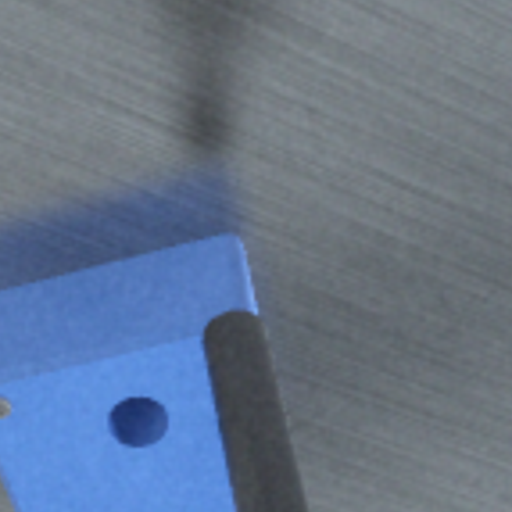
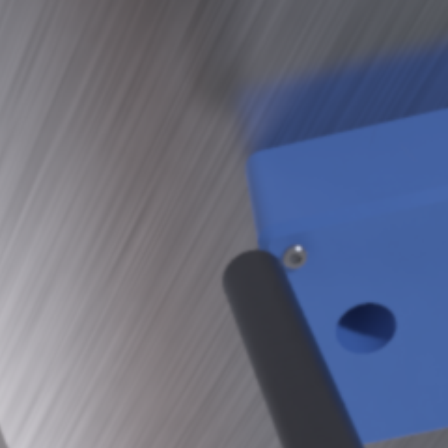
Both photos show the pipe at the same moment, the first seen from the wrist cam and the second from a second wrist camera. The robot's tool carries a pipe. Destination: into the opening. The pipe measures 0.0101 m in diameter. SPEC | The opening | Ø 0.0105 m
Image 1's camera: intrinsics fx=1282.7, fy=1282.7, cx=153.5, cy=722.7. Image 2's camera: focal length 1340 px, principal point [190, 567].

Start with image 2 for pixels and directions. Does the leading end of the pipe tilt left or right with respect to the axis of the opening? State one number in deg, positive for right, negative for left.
-6.8

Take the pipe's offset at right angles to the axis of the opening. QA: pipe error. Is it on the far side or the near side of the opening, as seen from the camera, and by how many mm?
Near side, 20 mm

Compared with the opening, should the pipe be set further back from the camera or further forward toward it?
Further back

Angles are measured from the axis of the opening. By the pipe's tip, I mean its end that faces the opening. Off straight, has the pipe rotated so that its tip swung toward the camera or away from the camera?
Away from the camera

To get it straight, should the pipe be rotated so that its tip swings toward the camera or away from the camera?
Toward the camera
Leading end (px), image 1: [233, 336]
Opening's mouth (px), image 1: [138, 422]
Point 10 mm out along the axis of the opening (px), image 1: [140, 459]
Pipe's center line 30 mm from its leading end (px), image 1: [264, 475]
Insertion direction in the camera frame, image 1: [-0.04, -0.76, 0.65]
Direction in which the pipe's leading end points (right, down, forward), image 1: [-0.11, -0.82, 0.56]
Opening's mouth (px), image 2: [366, 328]
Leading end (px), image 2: [253, 278]
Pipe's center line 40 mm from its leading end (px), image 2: [311, 421]
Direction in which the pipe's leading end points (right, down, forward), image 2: [-0.16, -0.64, 0.75]
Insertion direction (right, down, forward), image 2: [-0.06, -0.70, 0.71]
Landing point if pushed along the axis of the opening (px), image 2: [249, 253]
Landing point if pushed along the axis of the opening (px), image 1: [230, 309]

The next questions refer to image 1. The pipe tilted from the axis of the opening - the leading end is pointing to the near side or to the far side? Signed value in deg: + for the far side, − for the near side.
-6.3

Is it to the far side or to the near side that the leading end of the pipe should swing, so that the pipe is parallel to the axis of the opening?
Far side

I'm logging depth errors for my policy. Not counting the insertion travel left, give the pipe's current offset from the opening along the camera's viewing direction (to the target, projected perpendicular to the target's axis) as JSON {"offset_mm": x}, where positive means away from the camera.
{"offset_mm": -20}
